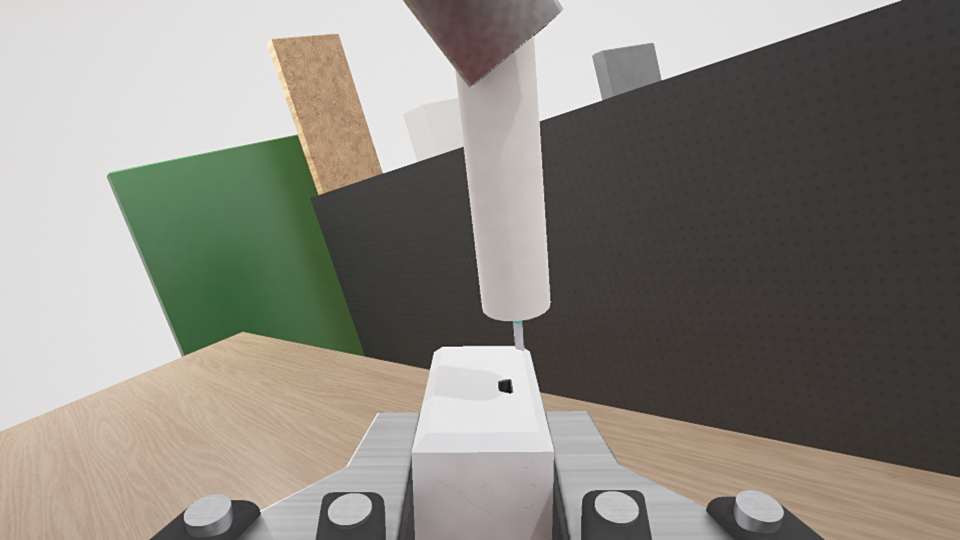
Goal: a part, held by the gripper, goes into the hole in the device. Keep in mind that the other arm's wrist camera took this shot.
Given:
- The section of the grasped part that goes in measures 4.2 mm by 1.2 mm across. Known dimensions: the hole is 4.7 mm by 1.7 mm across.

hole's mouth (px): (505, 386)
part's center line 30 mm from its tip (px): (499, 117)
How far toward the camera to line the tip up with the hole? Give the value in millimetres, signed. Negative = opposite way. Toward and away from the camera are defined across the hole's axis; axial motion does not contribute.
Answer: -2.7
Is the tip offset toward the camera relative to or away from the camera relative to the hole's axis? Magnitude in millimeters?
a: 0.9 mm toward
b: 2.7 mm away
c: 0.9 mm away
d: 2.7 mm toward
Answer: d
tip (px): (519, 343)
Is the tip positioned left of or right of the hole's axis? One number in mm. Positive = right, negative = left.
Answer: 2.0
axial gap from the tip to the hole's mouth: 7.5 mm
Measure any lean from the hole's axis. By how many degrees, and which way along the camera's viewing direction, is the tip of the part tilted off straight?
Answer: 11° away from the camera
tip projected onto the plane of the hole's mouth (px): (519, 394)
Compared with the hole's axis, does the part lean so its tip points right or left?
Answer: right
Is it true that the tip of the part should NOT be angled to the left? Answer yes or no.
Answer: no
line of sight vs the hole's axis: 65°
